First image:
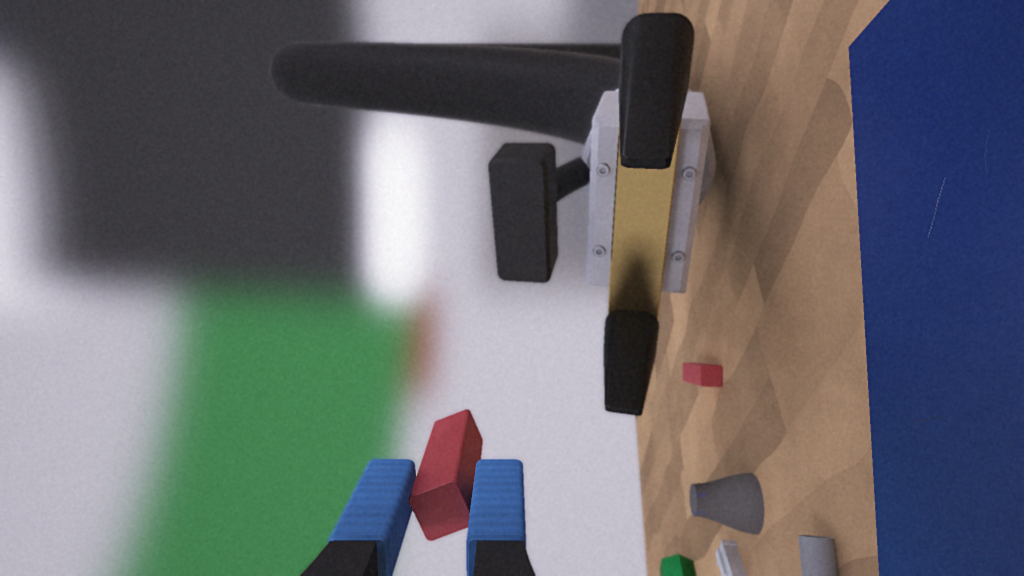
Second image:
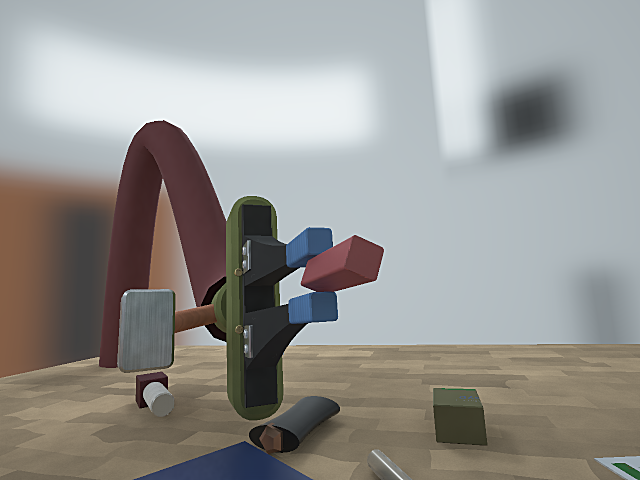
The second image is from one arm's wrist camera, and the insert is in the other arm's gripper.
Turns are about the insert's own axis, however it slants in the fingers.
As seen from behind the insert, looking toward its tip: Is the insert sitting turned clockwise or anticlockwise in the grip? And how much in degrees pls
Anticlockwise, 22°
